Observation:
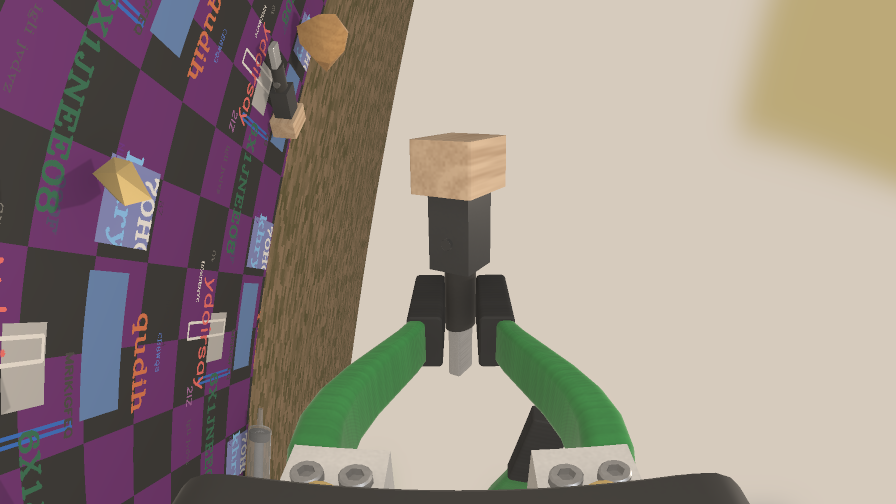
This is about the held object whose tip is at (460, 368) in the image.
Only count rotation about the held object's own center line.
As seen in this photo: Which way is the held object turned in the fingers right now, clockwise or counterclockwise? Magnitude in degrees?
Clockwise, 30 degrees
